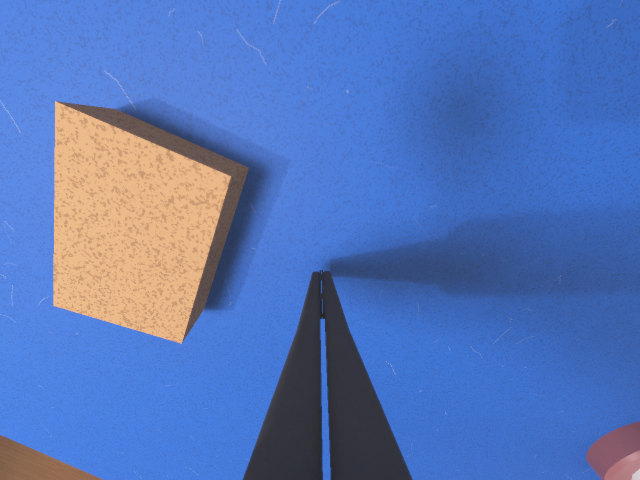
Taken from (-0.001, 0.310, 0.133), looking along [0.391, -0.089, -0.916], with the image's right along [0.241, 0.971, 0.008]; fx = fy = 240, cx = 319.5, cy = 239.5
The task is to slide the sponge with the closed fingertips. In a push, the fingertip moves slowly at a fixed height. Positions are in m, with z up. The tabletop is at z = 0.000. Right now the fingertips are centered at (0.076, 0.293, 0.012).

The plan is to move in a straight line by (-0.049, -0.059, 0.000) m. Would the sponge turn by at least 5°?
Yes.

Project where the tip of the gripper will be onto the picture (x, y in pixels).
(192, 226)

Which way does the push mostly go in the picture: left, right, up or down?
left

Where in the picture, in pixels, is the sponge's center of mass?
(151, 236)

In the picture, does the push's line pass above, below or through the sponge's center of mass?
Above it
